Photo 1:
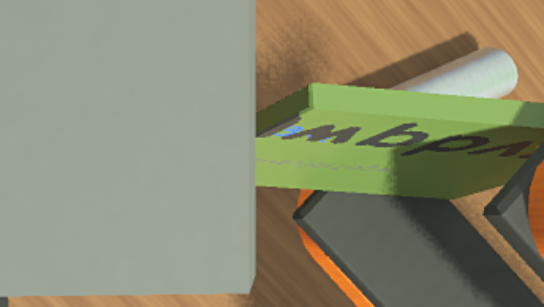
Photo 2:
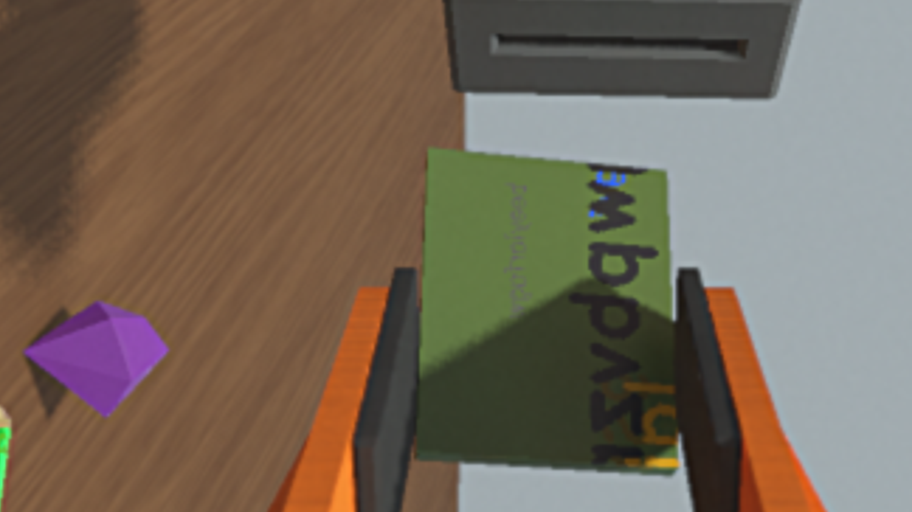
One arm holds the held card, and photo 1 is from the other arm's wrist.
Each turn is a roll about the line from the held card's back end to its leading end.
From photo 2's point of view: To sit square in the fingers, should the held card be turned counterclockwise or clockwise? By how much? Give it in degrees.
counterclockwise, 10°
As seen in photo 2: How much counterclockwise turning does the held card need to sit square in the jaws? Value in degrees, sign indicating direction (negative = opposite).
10
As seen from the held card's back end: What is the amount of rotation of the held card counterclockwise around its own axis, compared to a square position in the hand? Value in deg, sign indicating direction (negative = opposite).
-10
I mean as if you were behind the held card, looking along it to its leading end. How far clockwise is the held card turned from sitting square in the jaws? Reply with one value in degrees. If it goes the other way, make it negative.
10
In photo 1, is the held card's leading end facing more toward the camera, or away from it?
toward
